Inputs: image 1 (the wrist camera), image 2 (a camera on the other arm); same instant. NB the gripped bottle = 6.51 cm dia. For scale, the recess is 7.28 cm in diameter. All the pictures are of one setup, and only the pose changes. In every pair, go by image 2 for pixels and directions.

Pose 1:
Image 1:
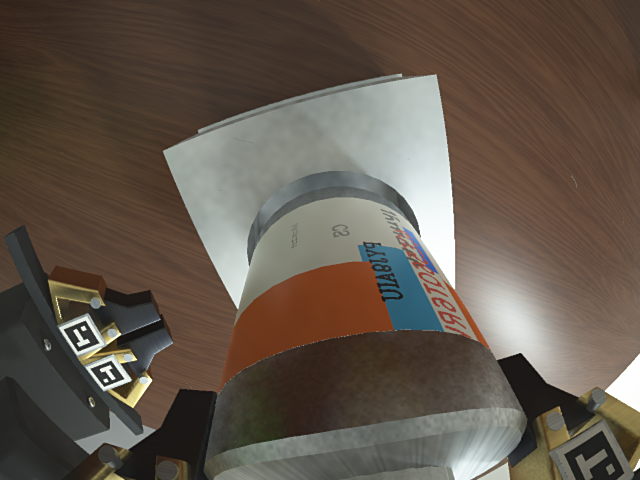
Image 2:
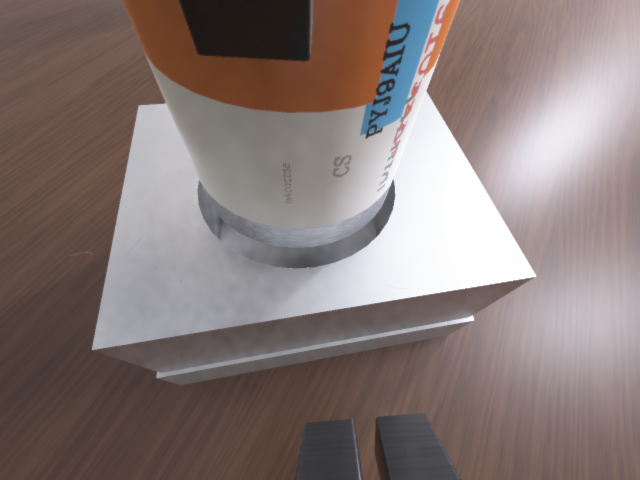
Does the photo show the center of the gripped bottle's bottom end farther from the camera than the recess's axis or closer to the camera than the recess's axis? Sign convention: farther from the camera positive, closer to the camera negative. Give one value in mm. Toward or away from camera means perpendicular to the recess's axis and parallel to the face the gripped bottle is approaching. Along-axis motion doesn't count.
0.0

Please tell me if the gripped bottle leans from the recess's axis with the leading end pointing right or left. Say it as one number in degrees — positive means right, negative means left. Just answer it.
0.0

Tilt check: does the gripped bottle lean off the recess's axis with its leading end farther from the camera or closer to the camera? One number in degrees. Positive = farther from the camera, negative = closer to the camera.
0.0
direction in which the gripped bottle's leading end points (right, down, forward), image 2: [-0.05, 0.51, 0.86]

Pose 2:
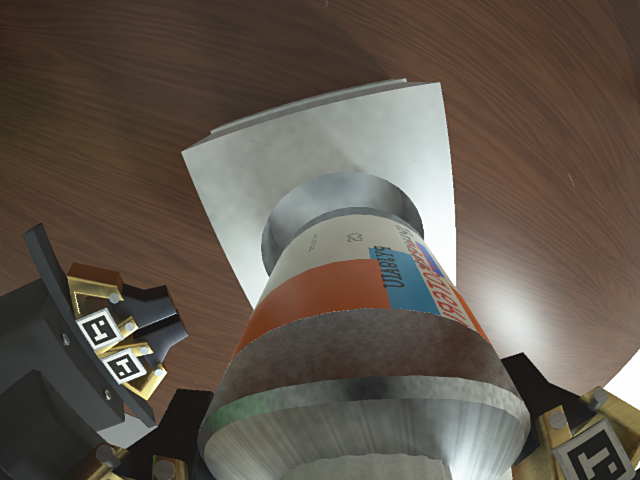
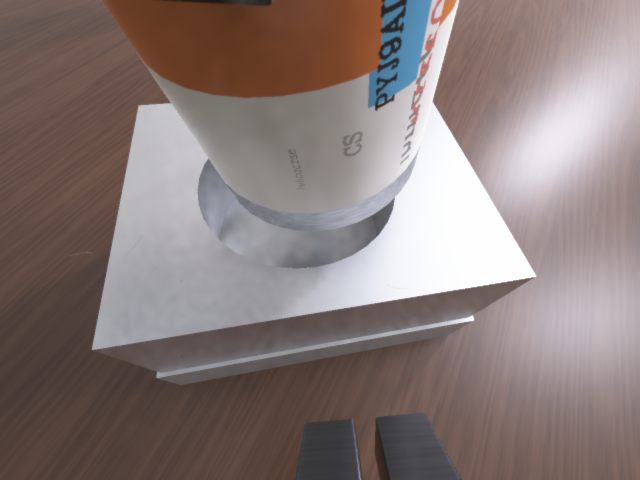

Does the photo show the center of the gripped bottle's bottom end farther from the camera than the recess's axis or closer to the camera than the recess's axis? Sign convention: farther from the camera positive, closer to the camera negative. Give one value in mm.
2.8

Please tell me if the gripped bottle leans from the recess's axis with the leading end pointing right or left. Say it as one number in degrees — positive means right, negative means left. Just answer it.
9.4

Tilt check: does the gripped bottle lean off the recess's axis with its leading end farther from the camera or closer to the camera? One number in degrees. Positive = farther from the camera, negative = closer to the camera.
6.0
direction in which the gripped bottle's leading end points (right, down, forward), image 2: [0.11, 0.42, 0.90]

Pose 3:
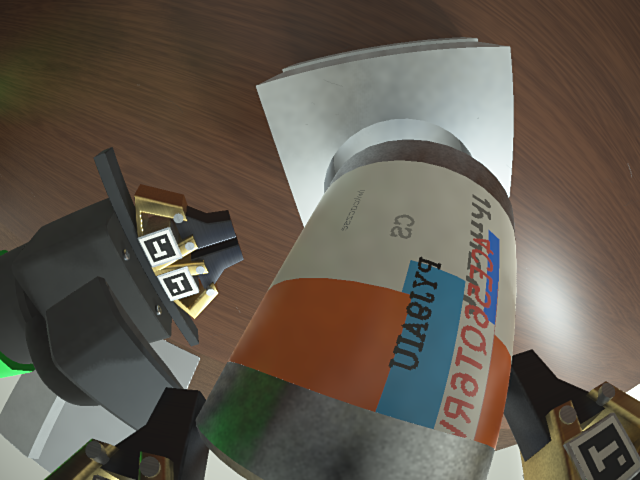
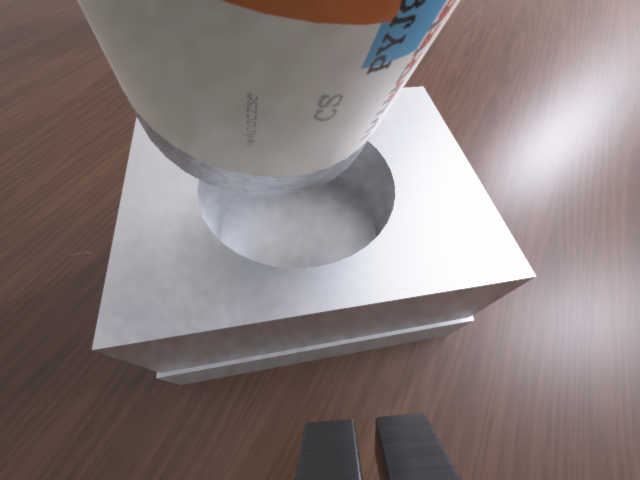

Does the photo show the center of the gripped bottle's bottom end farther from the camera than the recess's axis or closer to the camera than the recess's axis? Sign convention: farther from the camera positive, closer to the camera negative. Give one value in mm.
4.0

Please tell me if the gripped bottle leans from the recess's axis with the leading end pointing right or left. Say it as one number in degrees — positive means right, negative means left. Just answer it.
-9.2

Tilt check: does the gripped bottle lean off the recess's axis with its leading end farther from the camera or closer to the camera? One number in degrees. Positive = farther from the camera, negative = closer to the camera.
15.4
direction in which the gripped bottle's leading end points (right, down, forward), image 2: [-0.23, 0.28, 0.93]

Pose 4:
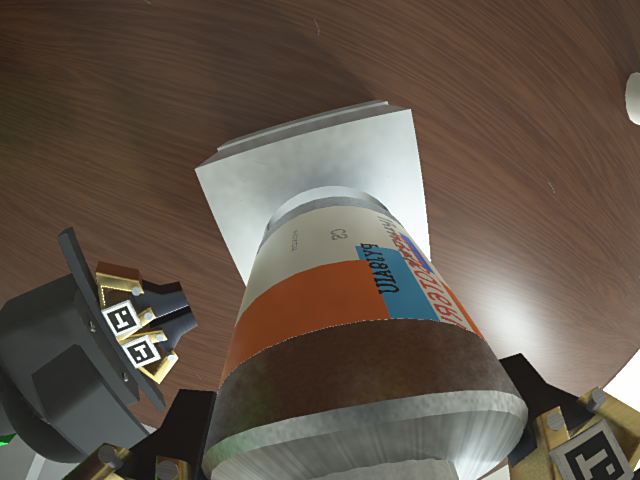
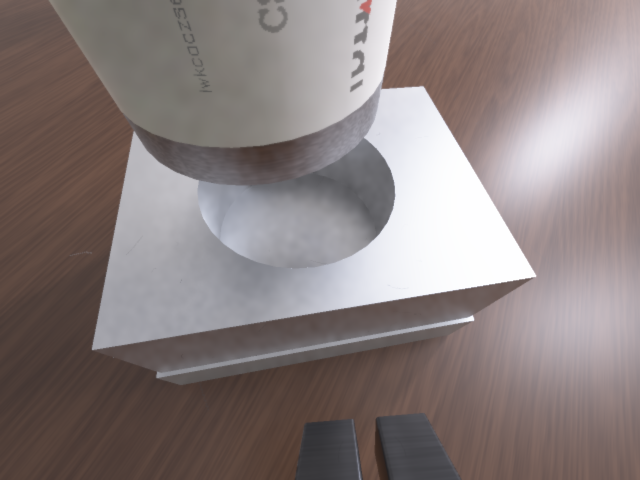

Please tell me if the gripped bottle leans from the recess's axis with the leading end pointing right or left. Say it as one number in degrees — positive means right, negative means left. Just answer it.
3.4

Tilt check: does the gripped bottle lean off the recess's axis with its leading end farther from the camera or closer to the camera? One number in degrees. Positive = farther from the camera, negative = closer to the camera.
-0.9
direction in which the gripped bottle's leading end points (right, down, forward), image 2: [0.01, 0.52, 0.85]

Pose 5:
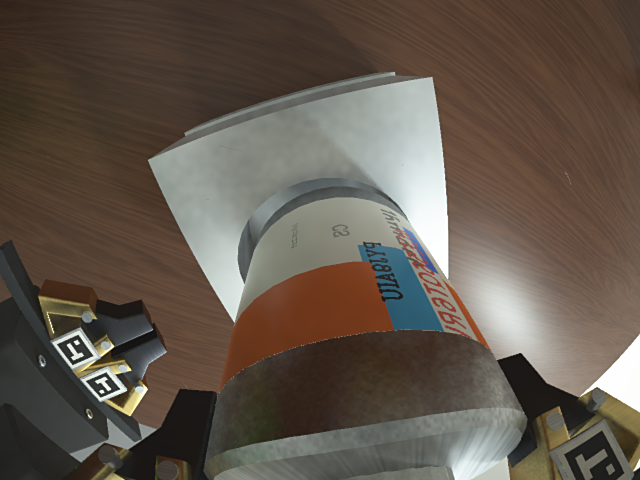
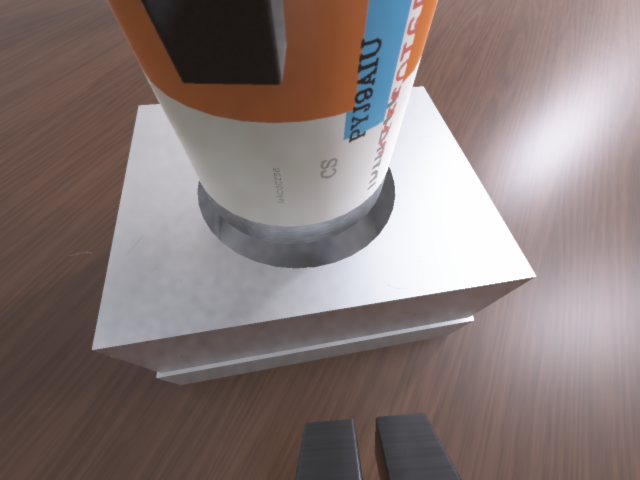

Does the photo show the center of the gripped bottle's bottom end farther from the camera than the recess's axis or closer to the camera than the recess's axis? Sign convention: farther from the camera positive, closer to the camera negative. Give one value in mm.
3.5

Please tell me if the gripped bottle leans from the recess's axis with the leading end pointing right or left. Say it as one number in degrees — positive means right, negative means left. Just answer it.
2.3

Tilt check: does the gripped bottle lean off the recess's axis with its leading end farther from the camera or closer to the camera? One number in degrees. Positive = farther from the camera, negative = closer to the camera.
1.6
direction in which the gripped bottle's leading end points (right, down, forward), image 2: [-0.01, 0.49, 0.87]
